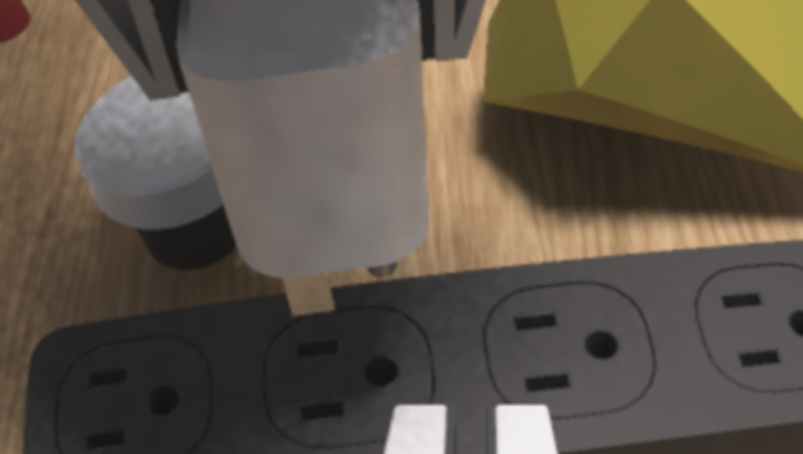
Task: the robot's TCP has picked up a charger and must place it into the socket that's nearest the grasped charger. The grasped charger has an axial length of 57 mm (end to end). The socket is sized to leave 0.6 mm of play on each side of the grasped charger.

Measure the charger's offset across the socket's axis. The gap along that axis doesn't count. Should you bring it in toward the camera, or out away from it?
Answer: In toward the camera
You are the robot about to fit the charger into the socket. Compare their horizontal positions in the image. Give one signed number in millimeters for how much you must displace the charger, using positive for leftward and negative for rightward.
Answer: +2.8 mm
